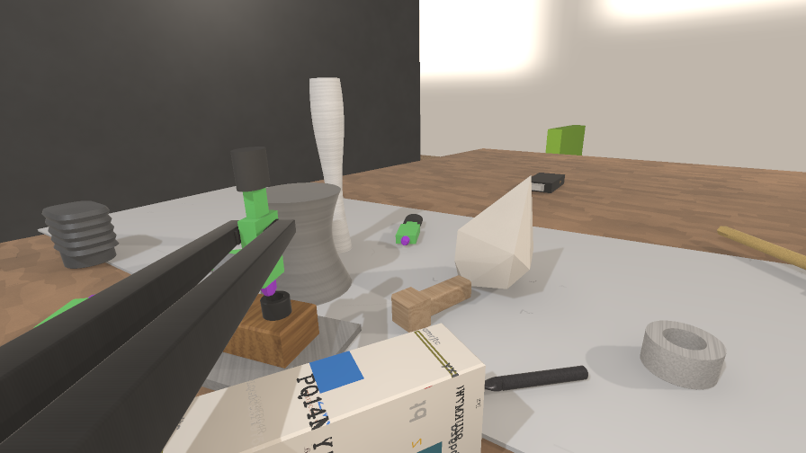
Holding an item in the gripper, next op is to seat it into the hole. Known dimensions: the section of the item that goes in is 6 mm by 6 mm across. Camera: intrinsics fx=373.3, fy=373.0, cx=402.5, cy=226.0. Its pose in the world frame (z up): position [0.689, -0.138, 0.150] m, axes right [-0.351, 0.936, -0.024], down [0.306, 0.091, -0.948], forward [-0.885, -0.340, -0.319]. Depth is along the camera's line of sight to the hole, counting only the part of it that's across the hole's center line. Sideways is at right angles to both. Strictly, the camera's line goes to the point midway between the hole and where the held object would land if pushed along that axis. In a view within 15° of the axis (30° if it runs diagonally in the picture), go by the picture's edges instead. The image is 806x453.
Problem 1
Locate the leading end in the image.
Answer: [269, 293]
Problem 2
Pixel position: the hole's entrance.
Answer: [274, 296]
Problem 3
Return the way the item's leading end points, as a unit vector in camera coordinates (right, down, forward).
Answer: [0.01, 0.95, 0.32]
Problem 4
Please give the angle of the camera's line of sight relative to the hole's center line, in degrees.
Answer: 63°
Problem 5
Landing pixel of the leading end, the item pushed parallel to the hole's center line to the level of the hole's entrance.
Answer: [270, 299]
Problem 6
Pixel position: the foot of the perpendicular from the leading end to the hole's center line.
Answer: [274, 291]
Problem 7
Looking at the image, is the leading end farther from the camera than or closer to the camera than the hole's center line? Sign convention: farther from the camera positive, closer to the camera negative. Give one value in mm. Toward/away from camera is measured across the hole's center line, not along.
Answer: -1.4
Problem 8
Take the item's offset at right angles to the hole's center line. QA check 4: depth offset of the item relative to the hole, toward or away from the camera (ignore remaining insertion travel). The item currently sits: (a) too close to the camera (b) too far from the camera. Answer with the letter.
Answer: a
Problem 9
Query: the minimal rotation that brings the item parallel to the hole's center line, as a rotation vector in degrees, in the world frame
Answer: [1, 0, 0]
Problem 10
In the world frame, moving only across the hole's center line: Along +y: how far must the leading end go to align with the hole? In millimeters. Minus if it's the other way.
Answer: +0.5
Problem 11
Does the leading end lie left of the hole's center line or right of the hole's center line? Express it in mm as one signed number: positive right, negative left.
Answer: -2.0
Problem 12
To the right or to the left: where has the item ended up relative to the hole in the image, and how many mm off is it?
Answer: To the left, 2.0 mm
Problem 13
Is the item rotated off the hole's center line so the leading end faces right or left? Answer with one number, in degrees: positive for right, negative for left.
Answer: -1
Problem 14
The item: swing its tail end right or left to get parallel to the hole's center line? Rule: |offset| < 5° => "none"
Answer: none
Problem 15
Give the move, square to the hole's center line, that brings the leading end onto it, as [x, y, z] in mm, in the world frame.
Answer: [-2.3, 0.5, 0.0]
